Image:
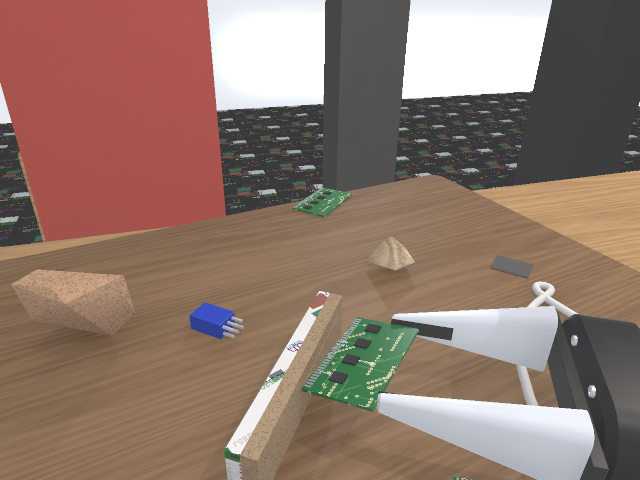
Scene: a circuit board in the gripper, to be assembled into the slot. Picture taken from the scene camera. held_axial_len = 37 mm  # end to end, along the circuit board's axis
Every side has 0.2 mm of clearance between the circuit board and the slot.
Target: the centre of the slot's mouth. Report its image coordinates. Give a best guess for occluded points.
[322, 347]
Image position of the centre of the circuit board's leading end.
[331, 350]
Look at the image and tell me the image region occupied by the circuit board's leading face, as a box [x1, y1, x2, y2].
[302, 318, 356, 389]
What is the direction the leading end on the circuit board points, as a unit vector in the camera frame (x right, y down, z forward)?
[-0.86, -0.10, 0.50]
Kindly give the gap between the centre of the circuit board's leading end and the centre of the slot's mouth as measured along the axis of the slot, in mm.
5.8
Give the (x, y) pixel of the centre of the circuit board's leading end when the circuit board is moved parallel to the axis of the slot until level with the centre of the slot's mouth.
[321, 348]
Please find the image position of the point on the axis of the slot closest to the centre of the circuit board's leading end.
[332, 349]
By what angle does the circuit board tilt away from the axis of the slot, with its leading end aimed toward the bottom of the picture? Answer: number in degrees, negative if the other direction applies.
0
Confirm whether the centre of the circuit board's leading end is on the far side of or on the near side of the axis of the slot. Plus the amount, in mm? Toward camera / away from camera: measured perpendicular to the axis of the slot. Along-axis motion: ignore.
Hard to tell from this view: probably between 8.0 mm to the near side and 2.0 mm to the far side. A closer look or another angle would help.
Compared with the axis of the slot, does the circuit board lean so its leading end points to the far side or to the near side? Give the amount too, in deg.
14 degrees to the far side
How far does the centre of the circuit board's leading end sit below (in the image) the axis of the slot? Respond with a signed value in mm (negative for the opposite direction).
0.5
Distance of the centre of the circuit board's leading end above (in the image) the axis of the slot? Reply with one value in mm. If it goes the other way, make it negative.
-0.5
